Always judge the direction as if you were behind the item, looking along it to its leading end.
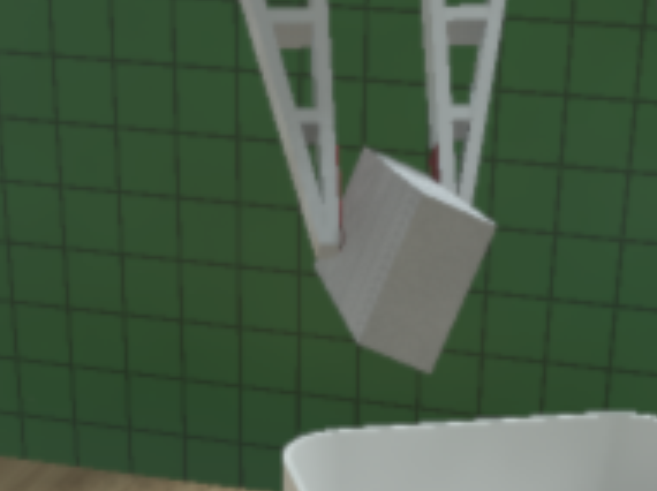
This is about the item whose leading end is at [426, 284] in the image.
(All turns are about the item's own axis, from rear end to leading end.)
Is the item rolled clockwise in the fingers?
No

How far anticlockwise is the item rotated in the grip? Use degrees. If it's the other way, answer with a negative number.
+24
